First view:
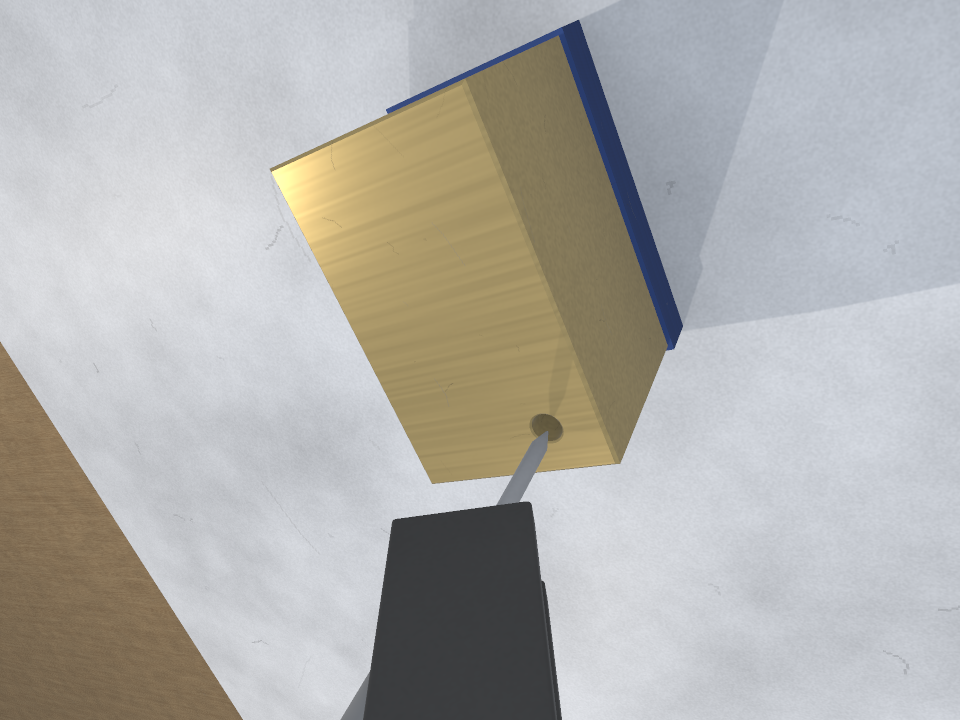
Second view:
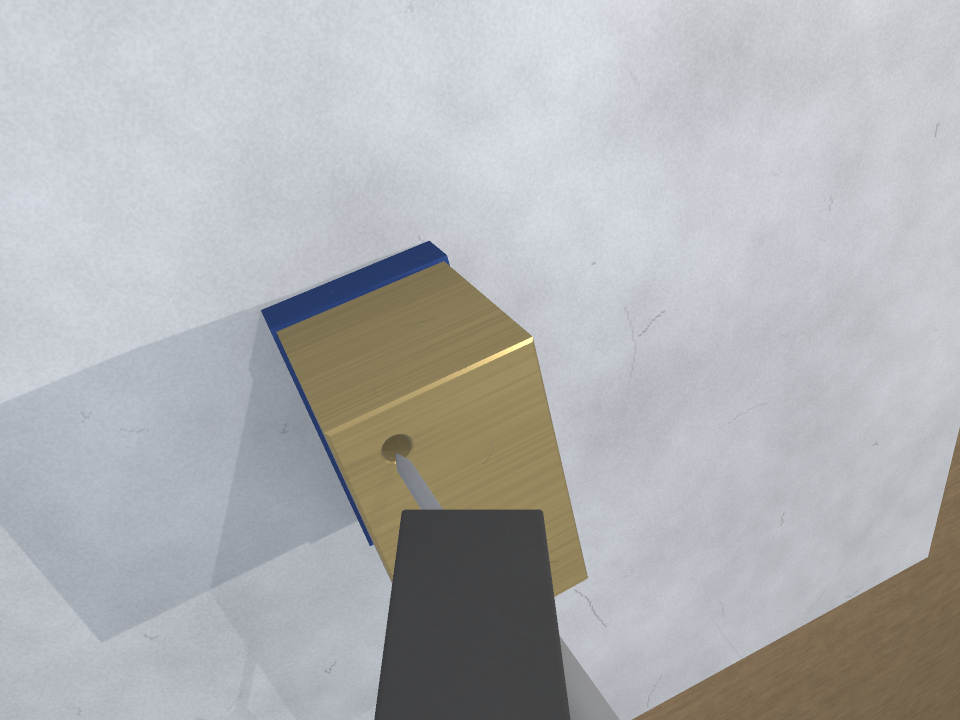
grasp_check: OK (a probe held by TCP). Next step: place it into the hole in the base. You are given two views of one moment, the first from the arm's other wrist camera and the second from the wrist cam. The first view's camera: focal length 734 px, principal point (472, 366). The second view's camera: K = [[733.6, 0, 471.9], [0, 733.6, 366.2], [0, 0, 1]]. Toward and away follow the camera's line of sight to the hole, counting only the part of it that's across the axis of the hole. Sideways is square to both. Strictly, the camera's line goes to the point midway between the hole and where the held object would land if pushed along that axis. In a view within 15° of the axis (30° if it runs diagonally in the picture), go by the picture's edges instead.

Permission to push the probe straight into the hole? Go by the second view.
Yes. It's lined up and straight, so guide it straight in.
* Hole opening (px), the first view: (546, 428)
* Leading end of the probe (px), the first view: (547, 431)
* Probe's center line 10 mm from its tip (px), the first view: (527, 468)
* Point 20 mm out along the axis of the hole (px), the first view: (503, 503)
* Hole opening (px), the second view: (397, 449)
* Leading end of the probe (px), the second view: (396, 454)
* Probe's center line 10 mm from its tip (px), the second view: (416, 485)
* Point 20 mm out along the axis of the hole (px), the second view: (439, 518)
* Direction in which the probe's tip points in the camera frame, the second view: [-0.41, -0.41, 0.82]
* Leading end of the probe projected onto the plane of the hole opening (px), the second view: (394, 450)
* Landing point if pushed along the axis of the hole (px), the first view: (549, 428)
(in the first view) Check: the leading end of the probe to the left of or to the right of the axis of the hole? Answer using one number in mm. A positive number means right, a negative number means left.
0.4
